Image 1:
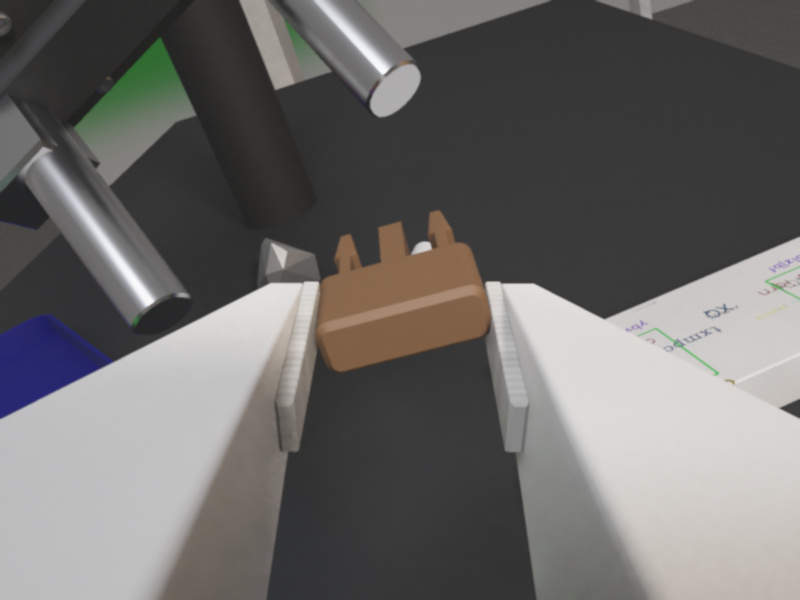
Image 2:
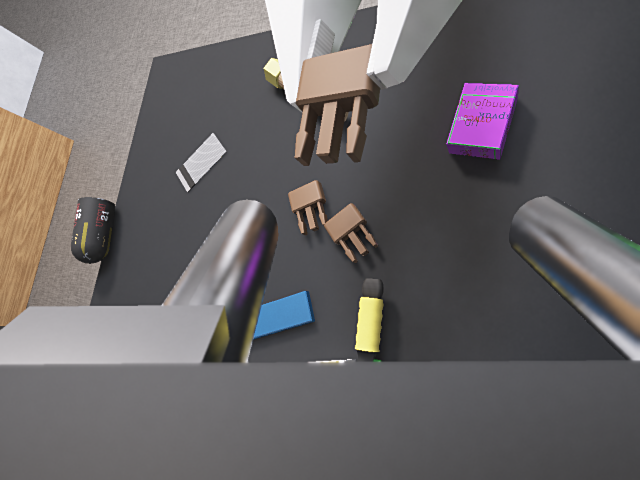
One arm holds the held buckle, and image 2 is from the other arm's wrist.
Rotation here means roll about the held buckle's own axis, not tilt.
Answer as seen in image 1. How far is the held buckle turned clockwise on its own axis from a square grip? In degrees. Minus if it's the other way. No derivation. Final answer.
-15.0
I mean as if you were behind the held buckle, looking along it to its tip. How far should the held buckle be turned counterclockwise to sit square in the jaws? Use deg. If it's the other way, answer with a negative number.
-15.0
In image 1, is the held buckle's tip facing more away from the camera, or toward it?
Away
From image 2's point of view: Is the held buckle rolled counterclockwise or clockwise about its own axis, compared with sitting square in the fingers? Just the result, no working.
Clockwise
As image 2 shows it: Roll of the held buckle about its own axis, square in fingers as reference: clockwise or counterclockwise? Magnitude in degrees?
Clockwise, 15.0 degrees
